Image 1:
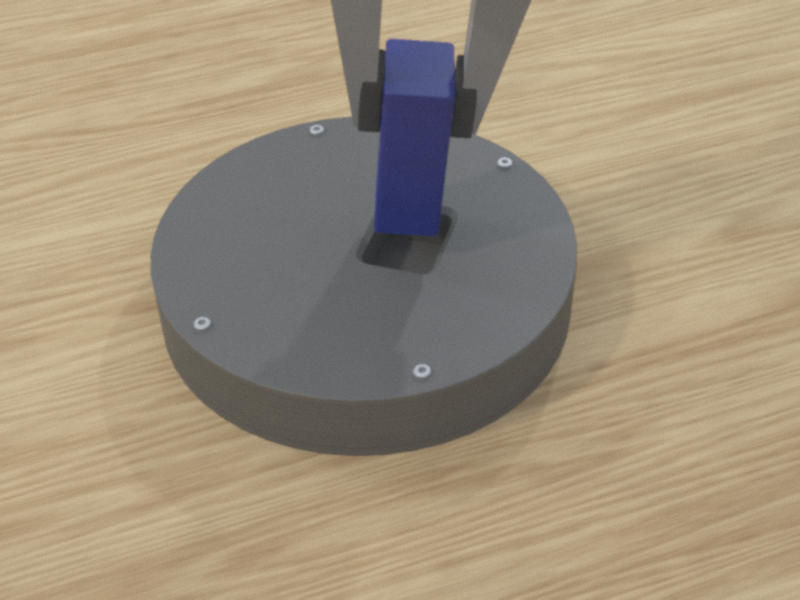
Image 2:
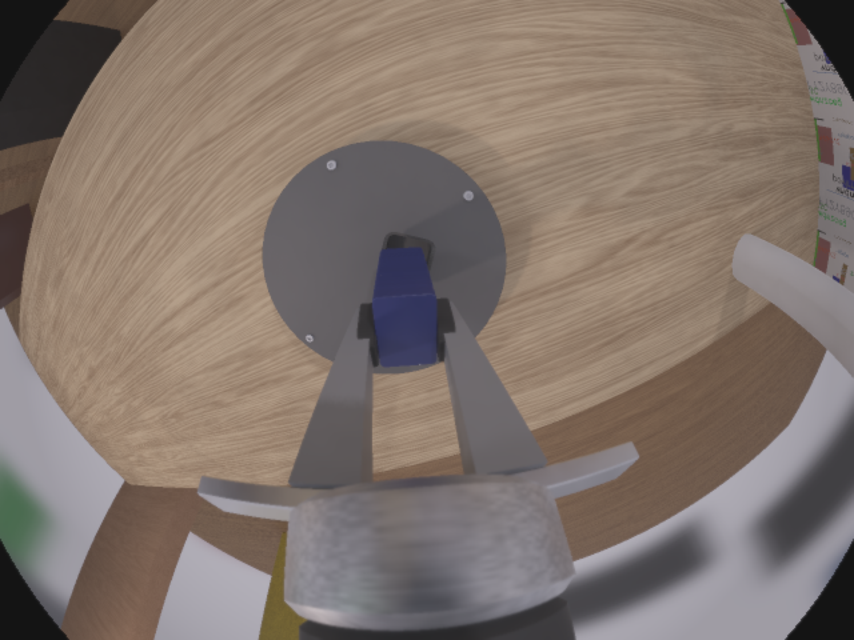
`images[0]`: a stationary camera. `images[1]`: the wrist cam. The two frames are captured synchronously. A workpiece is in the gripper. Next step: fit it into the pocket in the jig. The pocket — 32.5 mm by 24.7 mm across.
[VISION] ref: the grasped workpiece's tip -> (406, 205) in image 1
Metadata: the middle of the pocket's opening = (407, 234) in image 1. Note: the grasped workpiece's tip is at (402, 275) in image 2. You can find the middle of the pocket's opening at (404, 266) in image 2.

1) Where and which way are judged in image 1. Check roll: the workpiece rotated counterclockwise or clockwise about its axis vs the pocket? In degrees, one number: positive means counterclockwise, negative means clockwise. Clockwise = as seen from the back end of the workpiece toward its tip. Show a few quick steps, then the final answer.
Across its tip, its midline runs from (375, 203) to (438, 207)
Matched to the pocket, that would run from (376, 197) to (437, 213)
So it's rolled about 16° counterclockwise
=> +16
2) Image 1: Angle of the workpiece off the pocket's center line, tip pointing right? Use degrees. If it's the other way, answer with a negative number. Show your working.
Tip at (406, 205)
50 mm back along its center line: (418, 82)
If it were straight, that would be at (405, 80)
The difference has a component of 12.9 px right
At about 3.25 px/mm, that's 12.9 / 3.25 = 4.0 mm
Its back end leans asin(4.0 / 50) = 5° that way, so its tip points left
=> -5
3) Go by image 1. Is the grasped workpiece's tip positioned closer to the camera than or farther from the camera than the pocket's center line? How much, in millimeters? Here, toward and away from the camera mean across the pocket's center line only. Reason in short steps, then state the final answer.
Image 1: tip at (406, 205), pocket at (407, 234)
Image 2: tip at (402, 275), pocket at (404, 266)
Let g be the gap along the axis, d the offset away from image 1's camera, and s the offset to the right in image 1
s ≈ -0.2 mm
In image 1 it looks 9.7 mm out along the axis: 0.76 g + 0.66 d = 9.7
In image 2 it looks 4.4 mm out along the axis: 0.32 g - 0.92 d - 0.22 s = 4.4
Solving: g = 13.0 mm, d = -0.2 mm
=> 0.2 mm closer
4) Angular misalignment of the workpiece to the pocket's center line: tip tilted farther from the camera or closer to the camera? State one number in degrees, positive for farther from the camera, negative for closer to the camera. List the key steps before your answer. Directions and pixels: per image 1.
Tip at (406, 205)
50 mm back along its center line: (418, 82)
If it were straight, that would be at (405, 80)
The difference has a component of 2.5 px closer to the camera
At about 1.85 px/mm, that's 2.5 / 1.85 = 1.4 mm
Its back end leans asin(1.4 / 50) = 2° that way, so its tip points farther from the camera
=> +2
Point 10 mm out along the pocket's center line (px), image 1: (407, 212)
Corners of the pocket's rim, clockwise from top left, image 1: (387, 199), (454, 211), (429, 272), (358, 258)
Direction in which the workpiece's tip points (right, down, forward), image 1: [-0.07, 0.70, 0.71]
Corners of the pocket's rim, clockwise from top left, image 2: (388, 234), (433, 244), (418, 297), (377, 288)
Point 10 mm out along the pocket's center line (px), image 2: (403, 272)
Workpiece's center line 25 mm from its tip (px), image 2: (403, 295)
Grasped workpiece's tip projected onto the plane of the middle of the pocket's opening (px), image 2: (404, 267)
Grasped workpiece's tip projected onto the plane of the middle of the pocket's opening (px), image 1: (407, 234)
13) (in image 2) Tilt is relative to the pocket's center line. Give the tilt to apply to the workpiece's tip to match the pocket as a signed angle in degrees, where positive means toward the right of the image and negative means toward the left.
+5°
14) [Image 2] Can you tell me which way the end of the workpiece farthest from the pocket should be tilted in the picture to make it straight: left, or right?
Left
